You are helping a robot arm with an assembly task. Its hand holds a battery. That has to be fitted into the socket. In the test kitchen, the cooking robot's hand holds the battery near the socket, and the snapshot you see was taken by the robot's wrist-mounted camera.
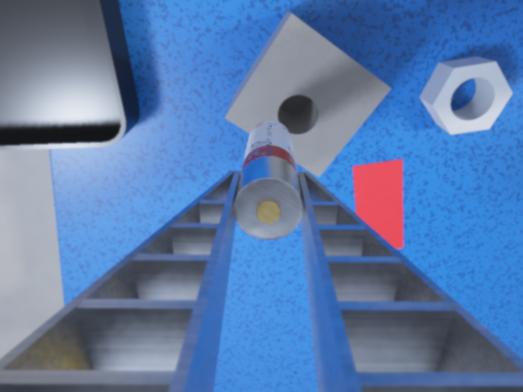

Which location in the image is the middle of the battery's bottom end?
[270, 141]
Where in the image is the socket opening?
[297, 115]
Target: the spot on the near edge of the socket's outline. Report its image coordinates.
[296, 94]
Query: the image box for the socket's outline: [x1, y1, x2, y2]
[277, 94, 318, 134]
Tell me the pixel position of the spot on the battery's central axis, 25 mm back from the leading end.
[269, 160]
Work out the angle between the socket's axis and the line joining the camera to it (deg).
17
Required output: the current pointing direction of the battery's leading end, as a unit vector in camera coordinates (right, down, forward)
[-0.01, -0.36, 0.93]
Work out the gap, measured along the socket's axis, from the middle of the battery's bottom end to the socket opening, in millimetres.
24.3
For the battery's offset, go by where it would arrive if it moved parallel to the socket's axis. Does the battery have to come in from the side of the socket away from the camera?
Yes
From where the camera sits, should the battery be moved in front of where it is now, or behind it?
in front
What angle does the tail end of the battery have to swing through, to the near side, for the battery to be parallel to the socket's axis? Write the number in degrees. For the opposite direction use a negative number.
-4
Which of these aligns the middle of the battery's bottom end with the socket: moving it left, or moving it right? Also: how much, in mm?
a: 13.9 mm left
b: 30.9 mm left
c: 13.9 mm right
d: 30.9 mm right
c
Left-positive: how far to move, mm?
-13.9 mm
